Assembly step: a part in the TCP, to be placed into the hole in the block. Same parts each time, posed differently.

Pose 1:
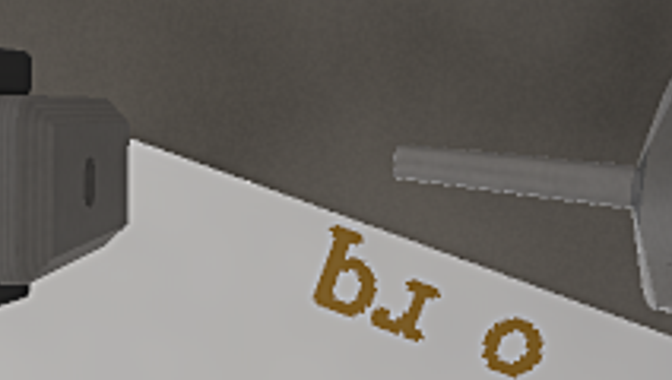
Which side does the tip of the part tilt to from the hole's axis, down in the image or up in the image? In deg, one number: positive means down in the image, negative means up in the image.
-5.6
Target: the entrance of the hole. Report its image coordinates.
[89, 182]

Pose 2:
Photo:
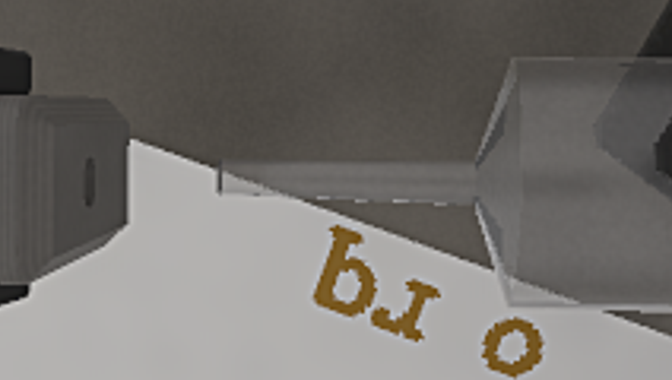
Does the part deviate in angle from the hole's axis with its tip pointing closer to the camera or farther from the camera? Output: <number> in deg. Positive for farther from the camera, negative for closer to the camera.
2.1
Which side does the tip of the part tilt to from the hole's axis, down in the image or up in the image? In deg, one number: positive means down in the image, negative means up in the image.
-0.4
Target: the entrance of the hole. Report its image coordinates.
[89, 182]

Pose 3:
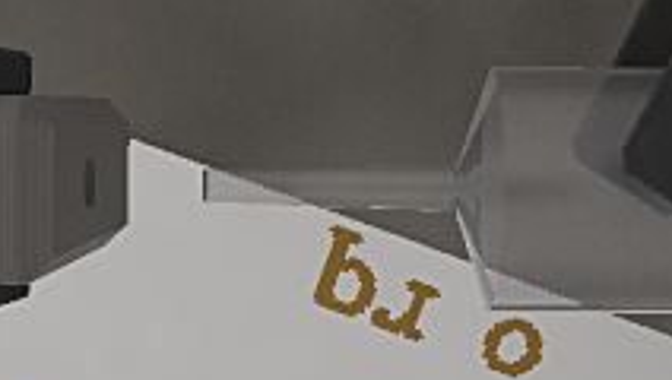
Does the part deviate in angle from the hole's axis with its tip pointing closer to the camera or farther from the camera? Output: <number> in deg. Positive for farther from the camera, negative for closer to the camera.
0.0
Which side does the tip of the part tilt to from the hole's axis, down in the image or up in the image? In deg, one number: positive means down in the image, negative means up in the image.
0.0
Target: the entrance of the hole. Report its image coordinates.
[89, 182]

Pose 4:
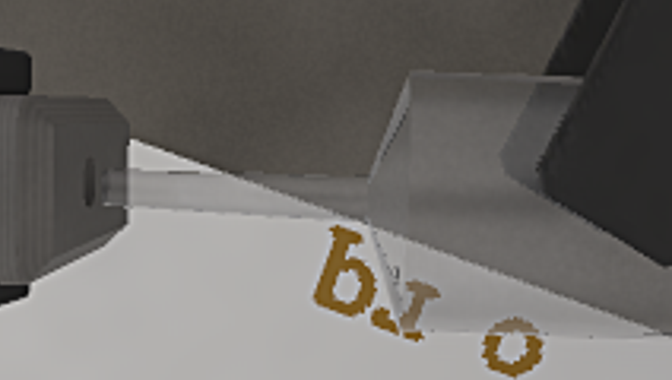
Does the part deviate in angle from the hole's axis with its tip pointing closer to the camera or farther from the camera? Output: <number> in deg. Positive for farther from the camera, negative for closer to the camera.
0.3
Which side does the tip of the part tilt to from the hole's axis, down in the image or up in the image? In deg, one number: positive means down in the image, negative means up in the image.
-1.5
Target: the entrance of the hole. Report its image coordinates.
[89, 182]

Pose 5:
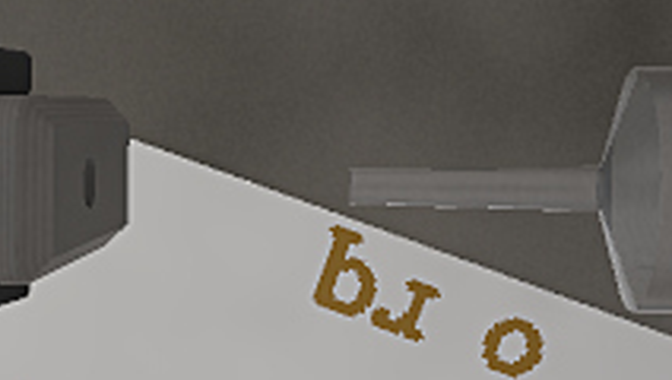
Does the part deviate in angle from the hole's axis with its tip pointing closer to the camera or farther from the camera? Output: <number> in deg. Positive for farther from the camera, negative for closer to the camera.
0.0
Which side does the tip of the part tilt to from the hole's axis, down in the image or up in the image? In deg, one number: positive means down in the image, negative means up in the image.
0.0
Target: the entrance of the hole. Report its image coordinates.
[89, 182]

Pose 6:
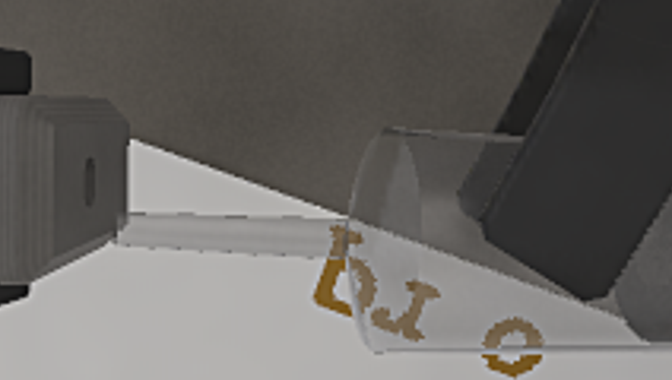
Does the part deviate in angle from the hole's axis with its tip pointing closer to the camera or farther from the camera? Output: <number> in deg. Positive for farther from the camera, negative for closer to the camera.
-19.0
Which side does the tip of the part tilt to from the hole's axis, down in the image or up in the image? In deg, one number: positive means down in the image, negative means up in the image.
-1.5
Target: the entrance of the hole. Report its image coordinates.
[89, 182]
